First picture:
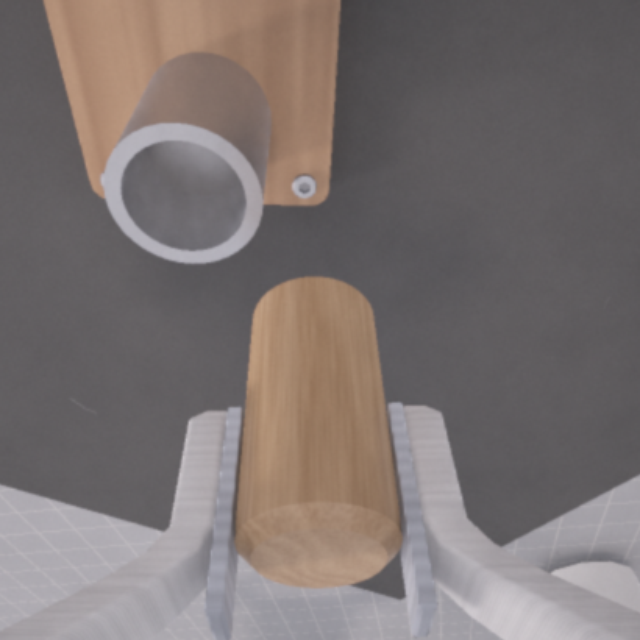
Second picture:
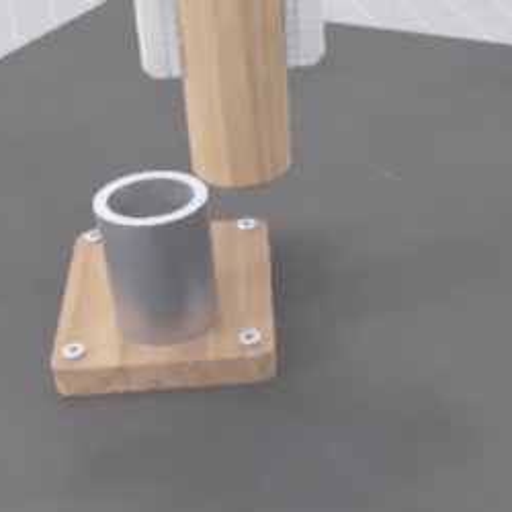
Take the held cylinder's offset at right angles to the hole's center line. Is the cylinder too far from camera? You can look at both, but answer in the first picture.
Yes
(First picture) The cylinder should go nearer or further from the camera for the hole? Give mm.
Nearer, 12 mm.
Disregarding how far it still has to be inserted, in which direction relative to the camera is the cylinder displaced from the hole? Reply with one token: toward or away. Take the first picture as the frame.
away
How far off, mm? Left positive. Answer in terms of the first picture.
-24 mm
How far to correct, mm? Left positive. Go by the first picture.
24 mm
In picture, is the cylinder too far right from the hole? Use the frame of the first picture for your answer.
Yes
